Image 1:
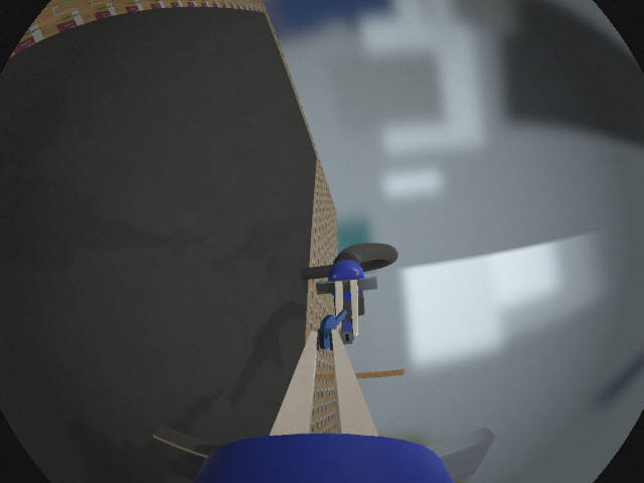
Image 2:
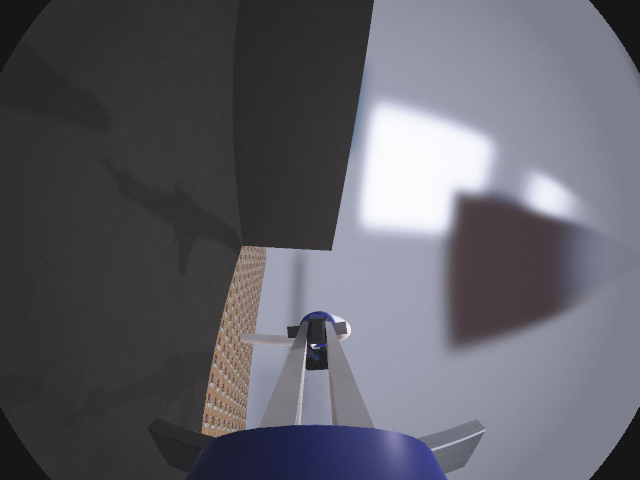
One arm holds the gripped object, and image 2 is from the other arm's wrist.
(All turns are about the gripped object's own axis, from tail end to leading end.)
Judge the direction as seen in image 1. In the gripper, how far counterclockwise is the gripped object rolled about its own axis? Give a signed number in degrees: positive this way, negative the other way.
1

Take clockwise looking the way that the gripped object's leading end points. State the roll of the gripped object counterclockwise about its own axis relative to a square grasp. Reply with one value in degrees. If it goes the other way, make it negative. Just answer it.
1
